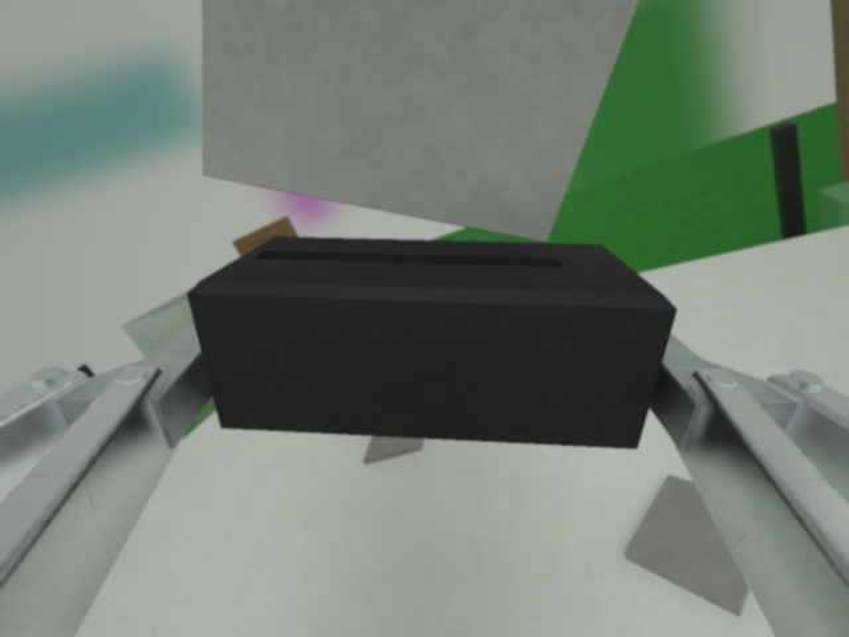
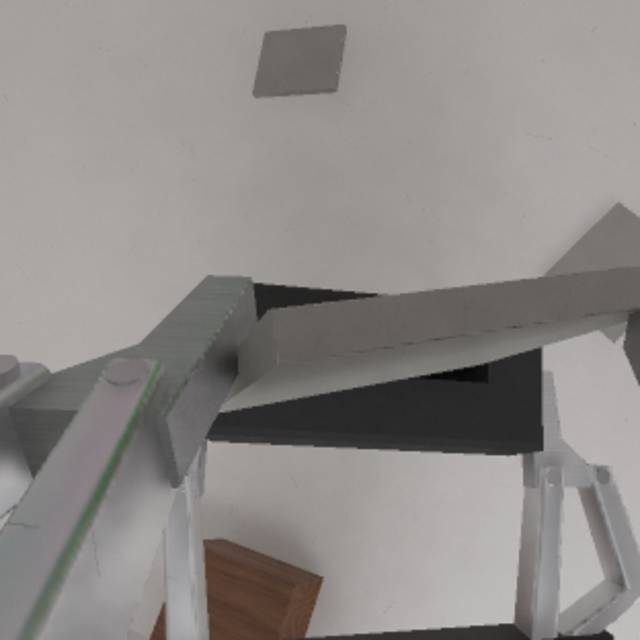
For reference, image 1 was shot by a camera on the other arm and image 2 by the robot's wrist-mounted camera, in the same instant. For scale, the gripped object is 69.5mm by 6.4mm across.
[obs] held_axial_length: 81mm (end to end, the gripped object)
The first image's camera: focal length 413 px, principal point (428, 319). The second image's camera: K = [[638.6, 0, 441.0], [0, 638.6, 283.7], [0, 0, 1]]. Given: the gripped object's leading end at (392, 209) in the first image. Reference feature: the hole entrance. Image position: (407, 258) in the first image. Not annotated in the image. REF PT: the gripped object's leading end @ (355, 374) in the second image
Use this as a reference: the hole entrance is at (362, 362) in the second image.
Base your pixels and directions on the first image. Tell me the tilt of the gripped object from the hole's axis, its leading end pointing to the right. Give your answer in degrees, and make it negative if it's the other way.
-13.1
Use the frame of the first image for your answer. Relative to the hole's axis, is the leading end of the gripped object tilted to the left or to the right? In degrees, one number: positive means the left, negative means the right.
13.1
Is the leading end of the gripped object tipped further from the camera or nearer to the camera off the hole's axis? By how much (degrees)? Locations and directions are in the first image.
Further, 2.7°
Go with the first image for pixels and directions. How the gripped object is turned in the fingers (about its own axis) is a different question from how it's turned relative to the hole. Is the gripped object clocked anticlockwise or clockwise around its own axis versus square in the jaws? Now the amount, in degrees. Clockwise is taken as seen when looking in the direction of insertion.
Anticlockwise, 14.9°
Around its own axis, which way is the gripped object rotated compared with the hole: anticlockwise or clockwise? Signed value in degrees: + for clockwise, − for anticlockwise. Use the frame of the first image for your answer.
-15.3
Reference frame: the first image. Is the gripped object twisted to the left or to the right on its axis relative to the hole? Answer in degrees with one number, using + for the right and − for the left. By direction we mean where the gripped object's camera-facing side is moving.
15.3
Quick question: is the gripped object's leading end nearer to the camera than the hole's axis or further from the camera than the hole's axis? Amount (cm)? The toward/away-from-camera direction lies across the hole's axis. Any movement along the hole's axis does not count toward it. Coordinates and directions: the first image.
Nearer, 0.51 cm
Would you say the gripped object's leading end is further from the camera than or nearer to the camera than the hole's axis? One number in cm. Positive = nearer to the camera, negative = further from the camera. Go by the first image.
0.51
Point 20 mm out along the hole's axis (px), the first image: (406, 166)
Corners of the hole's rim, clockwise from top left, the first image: (252, 258), (265, 250), (557, 258), (564, 267)
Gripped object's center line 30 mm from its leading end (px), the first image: (427, 40)
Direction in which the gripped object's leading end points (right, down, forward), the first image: [-0.24, 0.87, 0.44]
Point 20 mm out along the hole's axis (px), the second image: (368, 347)
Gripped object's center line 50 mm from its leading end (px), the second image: (438, 340)
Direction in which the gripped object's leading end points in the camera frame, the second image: [-0.41, 0.25, 0.88]
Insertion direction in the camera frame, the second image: [-0.19, 0.29, 0.94]
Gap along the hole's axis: 1.20 cm
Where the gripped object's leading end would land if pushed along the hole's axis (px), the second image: (352, 381)
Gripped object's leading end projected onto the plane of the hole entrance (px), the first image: (394, 265)
